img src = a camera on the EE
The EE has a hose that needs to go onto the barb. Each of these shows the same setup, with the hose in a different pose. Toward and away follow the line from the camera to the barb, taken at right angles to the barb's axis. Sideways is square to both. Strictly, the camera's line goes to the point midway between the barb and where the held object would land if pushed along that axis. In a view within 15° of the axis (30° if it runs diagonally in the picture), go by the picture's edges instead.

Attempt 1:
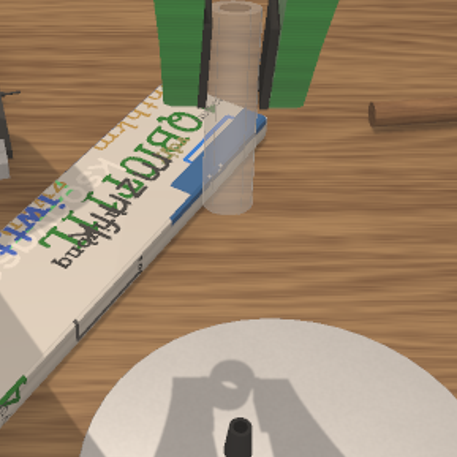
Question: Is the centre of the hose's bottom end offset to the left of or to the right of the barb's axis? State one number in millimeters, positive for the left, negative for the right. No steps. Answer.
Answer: 4.9
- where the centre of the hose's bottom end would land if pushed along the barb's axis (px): x=222, y=266

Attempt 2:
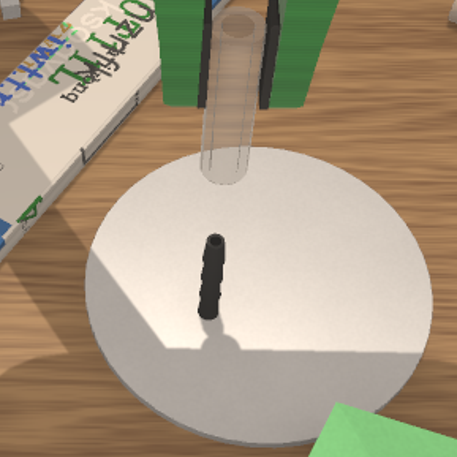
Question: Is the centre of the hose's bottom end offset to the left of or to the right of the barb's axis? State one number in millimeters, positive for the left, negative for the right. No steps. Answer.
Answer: 0.0
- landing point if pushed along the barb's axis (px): x=215, y=241

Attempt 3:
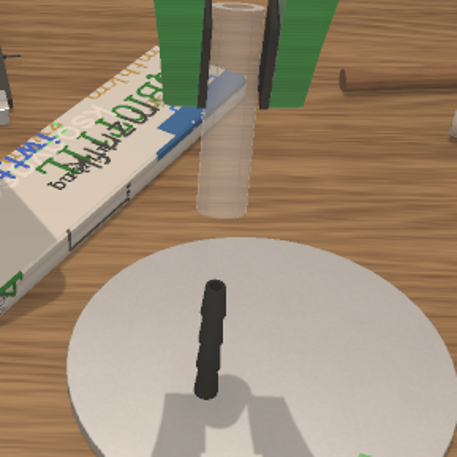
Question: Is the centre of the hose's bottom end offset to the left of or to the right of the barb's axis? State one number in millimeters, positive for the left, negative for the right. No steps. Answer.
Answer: 0.2
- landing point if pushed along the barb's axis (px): x=215, y=274

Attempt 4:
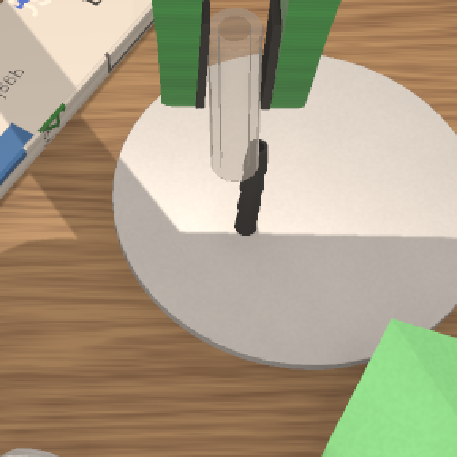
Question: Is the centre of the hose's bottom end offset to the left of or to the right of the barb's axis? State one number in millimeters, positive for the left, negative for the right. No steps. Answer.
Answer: 3.3
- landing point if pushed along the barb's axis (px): x=234, y=164

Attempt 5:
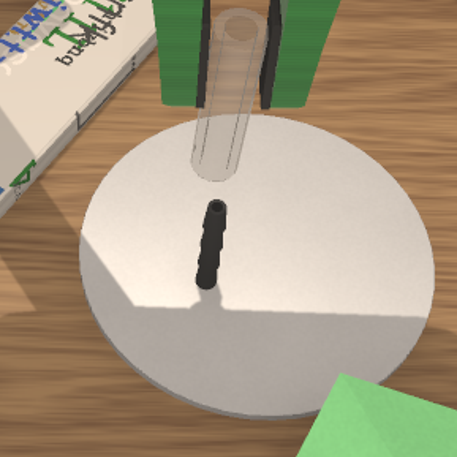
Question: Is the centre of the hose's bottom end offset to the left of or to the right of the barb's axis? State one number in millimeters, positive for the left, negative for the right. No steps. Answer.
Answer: 1.5
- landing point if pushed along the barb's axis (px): x=207, y=210

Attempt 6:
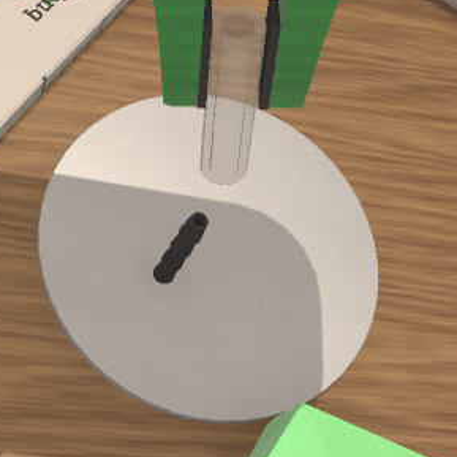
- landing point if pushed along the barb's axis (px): x=199, y=203
